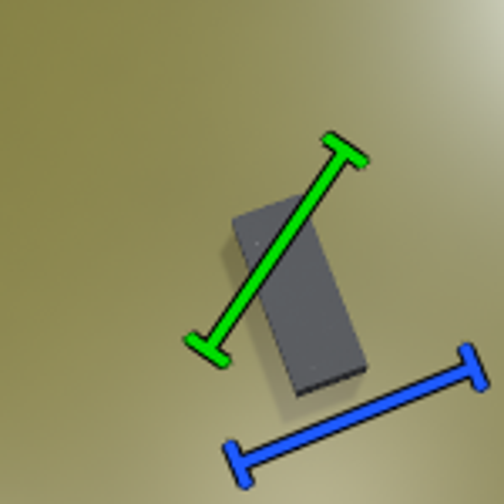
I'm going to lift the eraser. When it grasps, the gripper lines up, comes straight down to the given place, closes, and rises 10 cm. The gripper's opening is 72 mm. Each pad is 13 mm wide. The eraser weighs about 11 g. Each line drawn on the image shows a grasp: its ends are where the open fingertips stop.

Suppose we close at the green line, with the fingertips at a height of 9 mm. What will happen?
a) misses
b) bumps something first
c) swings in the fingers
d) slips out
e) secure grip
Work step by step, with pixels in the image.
Open fingertips: [207, 350] and [345, 150]
Way in: clear.
The fingers overlap it by 3 mm from their tips.
Width at the pads: 32 mm
Once gripped, the pads press on it about 5° from head-on.
Weight: about 11 g
Center of mass: [298, 295], 15 mm horizontally from the middle of where it's gripped
The pads can hold that.
Answer: e
